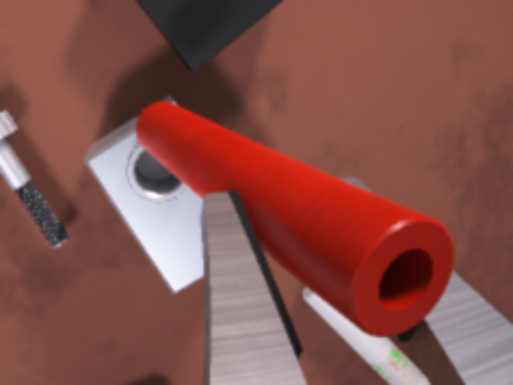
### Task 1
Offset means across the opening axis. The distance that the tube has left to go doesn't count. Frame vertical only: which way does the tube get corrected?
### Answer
Toward the bottom
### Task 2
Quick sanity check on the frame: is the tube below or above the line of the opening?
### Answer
Above
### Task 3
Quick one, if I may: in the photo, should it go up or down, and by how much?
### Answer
Down, 17 mm
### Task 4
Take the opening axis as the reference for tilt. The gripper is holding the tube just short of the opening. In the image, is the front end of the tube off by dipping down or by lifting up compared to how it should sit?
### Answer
up
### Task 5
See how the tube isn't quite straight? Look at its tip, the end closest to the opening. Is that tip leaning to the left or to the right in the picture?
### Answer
Left
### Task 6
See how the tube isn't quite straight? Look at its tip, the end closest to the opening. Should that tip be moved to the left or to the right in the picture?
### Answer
Right
